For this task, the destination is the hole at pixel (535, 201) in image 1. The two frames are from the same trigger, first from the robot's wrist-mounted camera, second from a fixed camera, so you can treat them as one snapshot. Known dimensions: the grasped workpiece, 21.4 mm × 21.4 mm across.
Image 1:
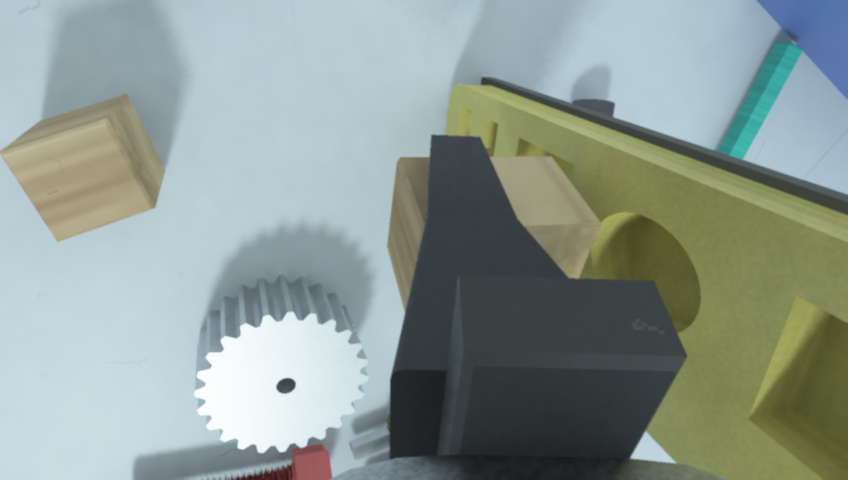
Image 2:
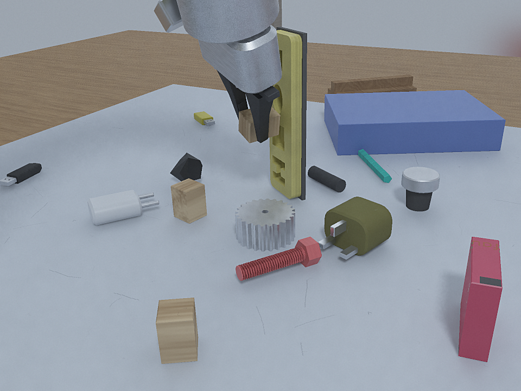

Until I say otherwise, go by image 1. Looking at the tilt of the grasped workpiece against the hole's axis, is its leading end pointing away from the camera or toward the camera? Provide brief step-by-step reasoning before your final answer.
Leading end at (561, 232)
30 mm back along its center line: (411, 239)
If it were straight, that would be at (415, 239)
The difference has a component of 4.1 px away from the camera
At about 1.75 px/mm, that's 4.1 / 1.75 = 2.3 mm
Its back end leans asin(2.3 / 30) = 4° that way, so its leading end points toward the camera
Final answer: Toward
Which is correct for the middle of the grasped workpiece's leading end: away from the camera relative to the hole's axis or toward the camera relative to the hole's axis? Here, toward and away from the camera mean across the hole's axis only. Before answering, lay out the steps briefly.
Image 1: leading end at (561, 232), hole at (535, 201)
Image 2: leading end at (274, 119), hole at (278, 136)
Let g be the gap along the axis, d the offset away from image 1's camera, and s the offset downward in image 1
s ≈ 6.8 mm
In image 1 it looks -4.9 mm out along the axis: 0.86 g + 0.51 d - 0.02 s = -4.9
In image 2 it looks -16.1 mm across the axis (down is positive): 1.0 d = -16.1
Solving: g = 4.0 mm, d = -16.1 mm
Final answer: Toward
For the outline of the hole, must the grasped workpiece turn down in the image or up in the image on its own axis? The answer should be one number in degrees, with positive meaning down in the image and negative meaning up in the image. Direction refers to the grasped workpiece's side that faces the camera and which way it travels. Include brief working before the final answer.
Across its leading end, its midline runs from (547, 270) to (576, 190)
Matched to the hole, that would run from (553, 278) to (569, 183)
So it's rolled about 16° down in the image
Final answer: -16
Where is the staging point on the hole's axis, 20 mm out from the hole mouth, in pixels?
(452, 203)
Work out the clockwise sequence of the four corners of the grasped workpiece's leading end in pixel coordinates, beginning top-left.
(554, 161), (601, 223), (567, 305), (529, 240)
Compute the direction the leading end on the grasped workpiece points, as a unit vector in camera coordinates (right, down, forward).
[0.97, -0.04, 0.26]
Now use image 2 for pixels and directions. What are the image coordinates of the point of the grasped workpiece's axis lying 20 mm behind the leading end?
(255, 124)
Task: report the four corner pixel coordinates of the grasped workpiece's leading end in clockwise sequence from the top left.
(269, 104), (280, 115), (279, 133), (268, 122)
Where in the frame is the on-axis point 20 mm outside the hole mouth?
(259, 139)
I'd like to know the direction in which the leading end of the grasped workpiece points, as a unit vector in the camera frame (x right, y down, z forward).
[0.87, -0.30, 0.39]
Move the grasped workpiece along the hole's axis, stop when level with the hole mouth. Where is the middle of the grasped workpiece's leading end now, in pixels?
(278, 118)
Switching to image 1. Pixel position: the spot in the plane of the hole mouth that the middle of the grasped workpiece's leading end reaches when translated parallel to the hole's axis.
(578, 232)
